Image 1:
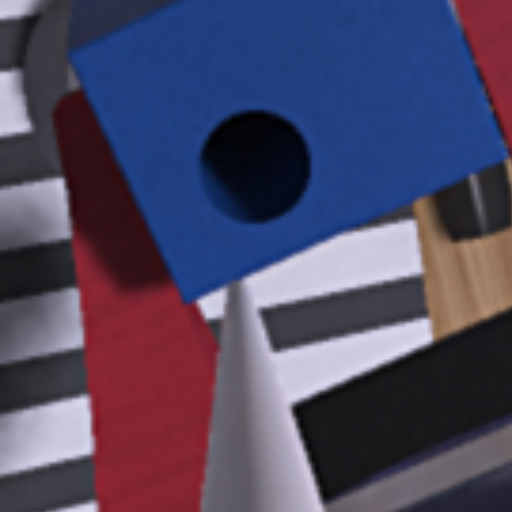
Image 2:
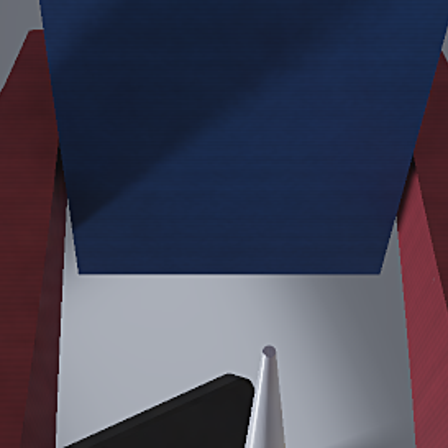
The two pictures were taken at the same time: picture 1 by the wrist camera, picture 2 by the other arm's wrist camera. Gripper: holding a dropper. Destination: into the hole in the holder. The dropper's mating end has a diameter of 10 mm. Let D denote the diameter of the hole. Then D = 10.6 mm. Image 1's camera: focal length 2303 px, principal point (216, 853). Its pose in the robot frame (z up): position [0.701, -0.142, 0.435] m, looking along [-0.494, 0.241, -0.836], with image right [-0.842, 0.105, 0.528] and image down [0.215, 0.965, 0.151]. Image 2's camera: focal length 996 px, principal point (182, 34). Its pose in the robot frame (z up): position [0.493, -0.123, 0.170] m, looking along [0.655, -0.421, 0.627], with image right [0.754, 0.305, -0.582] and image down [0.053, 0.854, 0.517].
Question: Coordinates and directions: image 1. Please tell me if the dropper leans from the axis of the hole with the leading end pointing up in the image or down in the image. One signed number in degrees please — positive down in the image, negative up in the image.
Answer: -5

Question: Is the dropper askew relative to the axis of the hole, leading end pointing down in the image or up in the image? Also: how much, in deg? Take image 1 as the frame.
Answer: 5 degrees up

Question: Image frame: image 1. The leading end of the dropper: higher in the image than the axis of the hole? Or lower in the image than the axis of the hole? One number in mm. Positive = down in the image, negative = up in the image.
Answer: -0.8

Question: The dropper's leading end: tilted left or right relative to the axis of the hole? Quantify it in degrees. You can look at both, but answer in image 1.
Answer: 0 degrees

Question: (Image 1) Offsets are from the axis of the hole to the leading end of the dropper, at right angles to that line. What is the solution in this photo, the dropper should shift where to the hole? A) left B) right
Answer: B

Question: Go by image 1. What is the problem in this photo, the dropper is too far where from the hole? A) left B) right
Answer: A
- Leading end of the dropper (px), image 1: (238, 292)
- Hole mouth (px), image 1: (254, 167)
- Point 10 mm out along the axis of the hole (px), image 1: (260, 196)
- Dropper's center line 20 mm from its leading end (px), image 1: (249, 401)
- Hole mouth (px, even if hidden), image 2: (270, 205)
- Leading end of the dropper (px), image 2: (269, 351)
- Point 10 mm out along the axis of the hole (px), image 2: (265, 251)
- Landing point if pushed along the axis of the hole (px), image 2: (290, 191)
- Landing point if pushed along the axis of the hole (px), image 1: (221, 159)

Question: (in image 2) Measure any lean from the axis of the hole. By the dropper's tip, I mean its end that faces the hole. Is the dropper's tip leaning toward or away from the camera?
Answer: It's leaning away from the camera.

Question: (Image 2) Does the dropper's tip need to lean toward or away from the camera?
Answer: It needs to lean toward the camera.
